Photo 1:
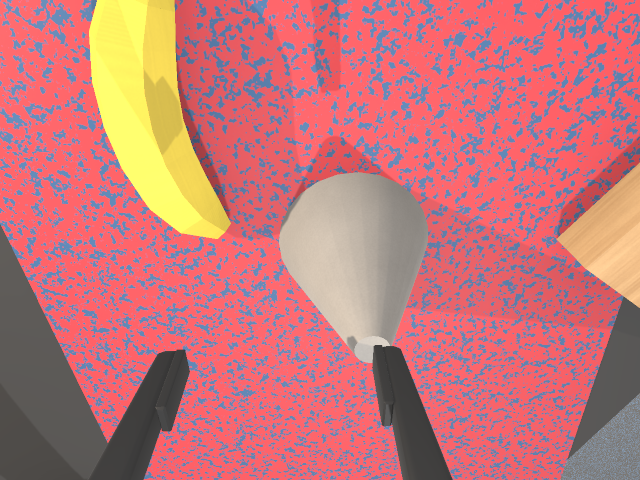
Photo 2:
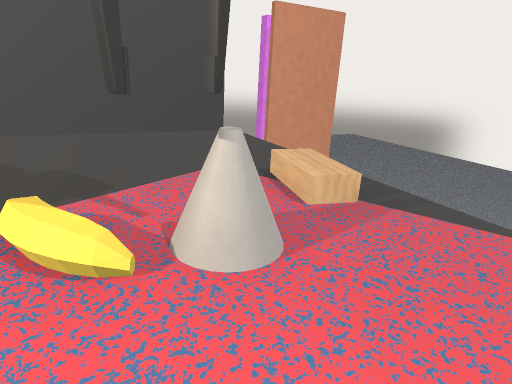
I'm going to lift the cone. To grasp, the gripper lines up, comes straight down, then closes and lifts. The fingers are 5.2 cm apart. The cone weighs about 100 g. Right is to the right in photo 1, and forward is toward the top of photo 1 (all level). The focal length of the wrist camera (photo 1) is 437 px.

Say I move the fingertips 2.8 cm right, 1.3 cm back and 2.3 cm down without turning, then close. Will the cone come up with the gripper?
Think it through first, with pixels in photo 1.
Open fingertips: (290, 336) and (442, 333)
Their height above the table: 6.7 cm
Way in: clear.
The fingers overlap it by 0.5 cm from their tips.
Width at the pads: 1.5 cm
Once gripped, the pads press on it about 20° from head-on.
Weight: about 100 g
Center of mass: (357, 267), 0.2 cm horizontally from the middle of where it's gripped
The pads can hold that.
Answer: Yes

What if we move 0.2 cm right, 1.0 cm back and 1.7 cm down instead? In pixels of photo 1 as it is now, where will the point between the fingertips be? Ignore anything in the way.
(292, 341)

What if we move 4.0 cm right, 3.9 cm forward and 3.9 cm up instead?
(505, 350)
